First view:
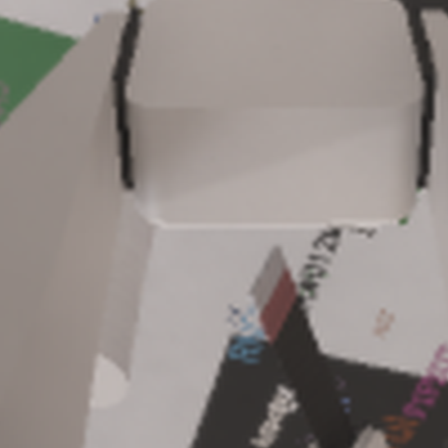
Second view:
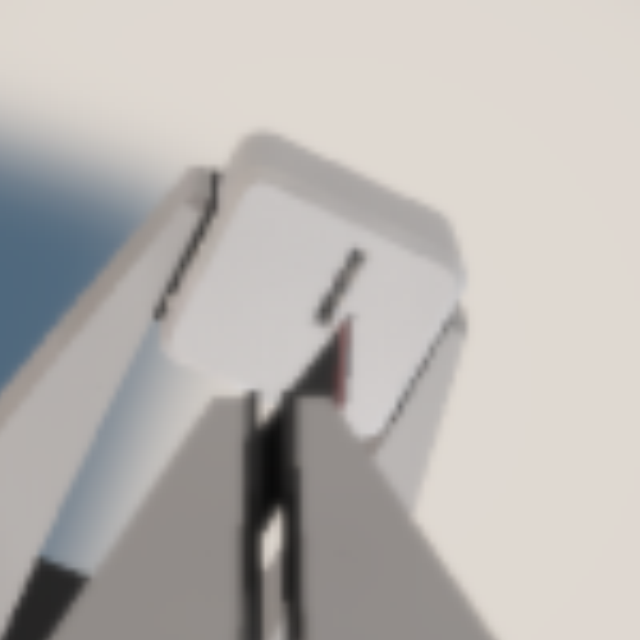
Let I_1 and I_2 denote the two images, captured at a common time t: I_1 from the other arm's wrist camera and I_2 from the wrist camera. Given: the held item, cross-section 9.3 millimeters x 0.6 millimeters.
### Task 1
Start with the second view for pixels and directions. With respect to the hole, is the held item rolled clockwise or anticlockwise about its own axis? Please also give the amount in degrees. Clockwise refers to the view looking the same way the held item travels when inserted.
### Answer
25 degrees anticlockwise
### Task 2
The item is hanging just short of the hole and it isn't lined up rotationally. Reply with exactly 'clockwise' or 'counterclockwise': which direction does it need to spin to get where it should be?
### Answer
clockwise
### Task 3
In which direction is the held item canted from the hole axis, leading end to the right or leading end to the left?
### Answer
Right
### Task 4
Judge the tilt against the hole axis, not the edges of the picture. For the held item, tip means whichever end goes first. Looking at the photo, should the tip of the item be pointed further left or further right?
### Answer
It should be pointed further left.
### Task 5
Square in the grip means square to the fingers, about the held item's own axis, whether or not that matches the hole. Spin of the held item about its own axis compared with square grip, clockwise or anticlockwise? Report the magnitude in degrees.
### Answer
3 degrees clockwise
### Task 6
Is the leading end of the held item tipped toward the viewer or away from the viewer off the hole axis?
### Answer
Away
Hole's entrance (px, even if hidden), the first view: [262, 145]
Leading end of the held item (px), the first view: [263, 269]
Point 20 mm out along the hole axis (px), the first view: [264, 272]
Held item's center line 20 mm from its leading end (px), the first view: [302, 360]
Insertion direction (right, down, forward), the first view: [0.01, -0.91, -0.42]
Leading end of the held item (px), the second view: [348, 356]
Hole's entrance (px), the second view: [339, 288]
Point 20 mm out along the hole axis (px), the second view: [347, 358]
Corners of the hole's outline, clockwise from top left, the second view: [353, 248], [366, 254], [326, 327], [313, 321]
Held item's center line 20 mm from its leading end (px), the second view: [320, 397]
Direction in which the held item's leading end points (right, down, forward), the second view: [0.15, -0.21, 0.96]
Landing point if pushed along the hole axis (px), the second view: [341, 288]
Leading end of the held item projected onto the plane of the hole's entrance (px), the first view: [261, 145]
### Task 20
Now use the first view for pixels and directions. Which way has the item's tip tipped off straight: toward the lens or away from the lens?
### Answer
Toward the lens, by 7°.
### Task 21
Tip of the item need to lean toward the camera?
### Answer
No
